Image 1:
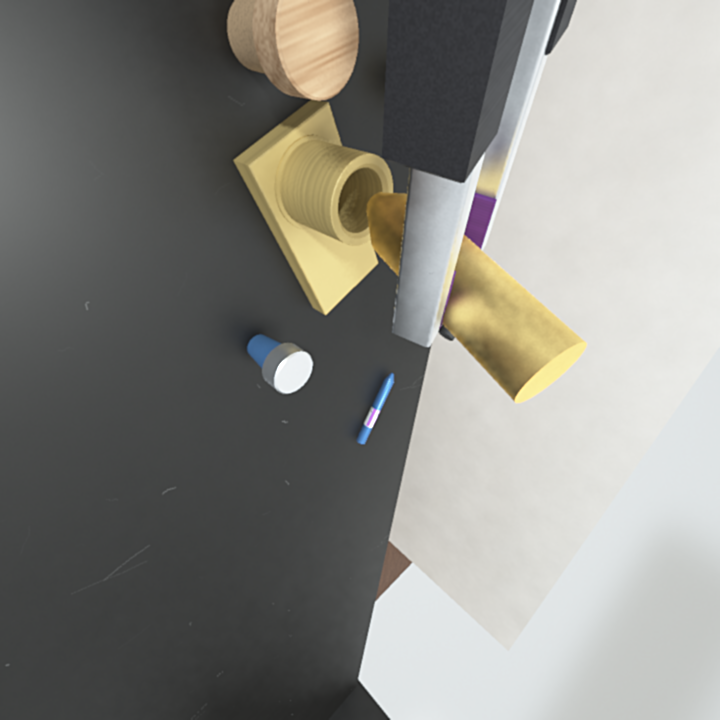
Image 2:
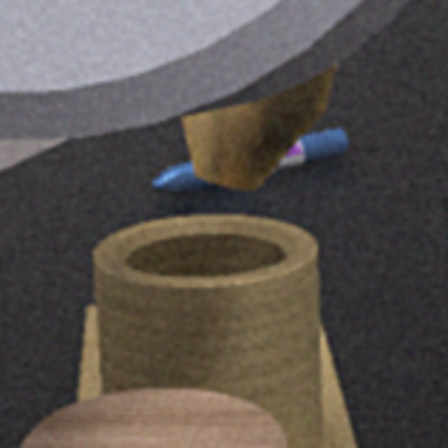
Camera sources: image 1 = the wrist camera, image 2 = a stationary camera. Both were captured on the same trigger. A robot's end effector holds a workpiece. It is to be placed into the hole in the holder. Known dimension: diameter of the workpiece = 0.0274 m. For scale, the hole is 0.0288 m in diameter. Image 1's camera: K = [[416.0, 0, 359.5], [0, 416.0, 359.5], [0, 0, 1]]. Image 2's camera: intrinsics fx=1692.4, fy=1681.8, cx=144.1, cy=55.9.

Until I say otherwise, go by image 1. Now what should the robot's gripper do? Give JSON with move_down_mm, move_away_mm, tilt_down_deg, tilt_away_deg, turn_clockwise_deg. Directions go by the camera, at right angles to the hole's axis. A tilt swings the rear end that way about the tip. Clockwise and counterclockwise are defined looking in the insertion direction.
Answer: {"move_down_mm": 1.0, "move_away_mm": 7.1, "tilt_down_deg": -18, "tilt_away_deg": 5, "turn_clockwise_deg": 0}
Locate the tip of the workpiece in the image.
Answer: [377, 204]
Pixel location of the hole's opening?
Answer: [364, 202]
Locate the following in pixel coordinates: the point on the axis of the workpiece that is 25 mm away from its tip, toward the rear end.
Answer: [411, 238]
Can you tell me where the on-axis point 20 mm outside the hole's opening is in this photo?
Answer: [397, 214]
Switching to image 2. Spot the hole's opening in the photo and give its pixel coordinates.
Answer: [204, 247]
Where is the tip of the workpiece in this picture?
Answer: [225, 182]
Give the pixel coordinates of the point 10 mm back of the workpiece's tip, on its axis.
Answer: [239, 127]
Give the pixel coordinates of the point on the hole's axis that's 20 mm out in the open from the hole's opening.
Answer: [199, 139]
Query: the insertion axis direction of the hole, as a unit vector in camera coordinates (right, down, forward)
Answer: [0.05, 0.98, 0.20]
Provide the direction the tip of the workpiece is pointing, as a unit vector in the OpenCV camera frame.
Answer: [-0.23, 0.97, 0.05]
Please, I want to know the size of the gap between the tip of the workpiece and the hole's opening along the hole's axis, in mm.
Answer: 13.6 mm
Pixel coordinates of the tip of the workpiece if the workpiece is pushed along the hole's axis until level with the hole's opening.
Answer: [228, 256]
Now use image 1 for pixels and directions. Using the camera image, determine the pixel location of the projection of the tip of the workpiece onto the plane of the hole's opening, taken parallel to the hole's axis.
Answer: [354, 196]
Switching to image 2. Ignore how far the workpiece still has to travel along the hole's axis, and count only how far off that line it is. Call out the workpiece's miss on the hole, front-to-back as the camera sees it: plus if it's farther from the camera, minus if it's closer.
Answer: -5.8 mm
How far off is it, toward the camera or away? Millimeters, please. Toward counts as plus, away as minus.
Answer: +5.8 mm
